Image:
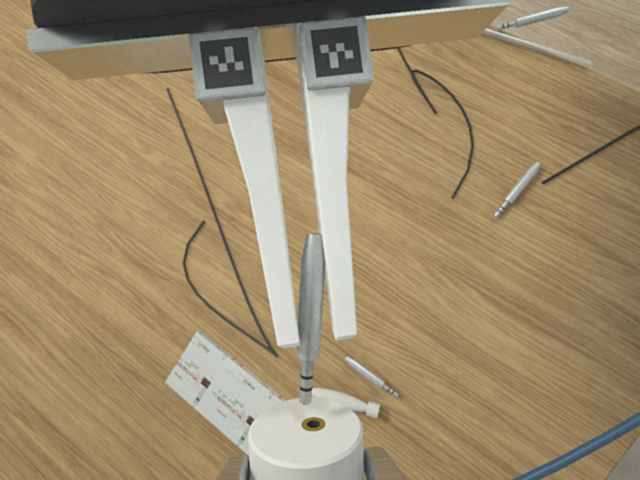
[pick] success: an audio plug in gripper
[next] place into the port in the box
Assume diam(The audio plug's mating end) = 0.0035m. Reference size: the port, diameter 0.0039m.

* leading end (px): [305, 402]
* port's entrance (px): [313, 424]
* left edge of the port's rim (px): [306, 424]
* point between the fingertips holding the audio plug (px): [316, 337]
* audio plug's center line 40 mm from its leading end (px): [313, 264]
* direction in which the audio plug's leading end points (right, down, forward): [-0.06, 0.99, 0.10]
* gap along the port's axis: 6.3 mm
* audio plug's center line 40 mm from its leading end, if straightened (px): [299, 265]
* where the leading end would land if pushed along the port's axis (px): [306, 423]
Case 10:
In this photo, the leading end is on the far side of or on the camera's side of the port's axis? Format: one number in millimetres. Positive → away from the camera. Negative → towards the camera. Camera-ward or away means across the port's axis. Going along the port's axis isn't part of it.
0.6
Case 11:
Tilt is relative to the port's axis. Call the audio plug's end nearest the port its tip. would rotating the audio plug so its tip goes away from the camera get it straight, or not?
yes
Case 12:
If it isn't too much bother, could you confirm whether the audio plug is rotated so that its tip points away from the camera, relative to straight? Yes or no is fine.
No
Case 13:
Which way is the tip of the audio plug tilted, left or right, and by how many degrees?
Left, 5 degrees
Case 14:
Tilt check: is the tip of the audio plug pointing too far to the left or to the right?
left
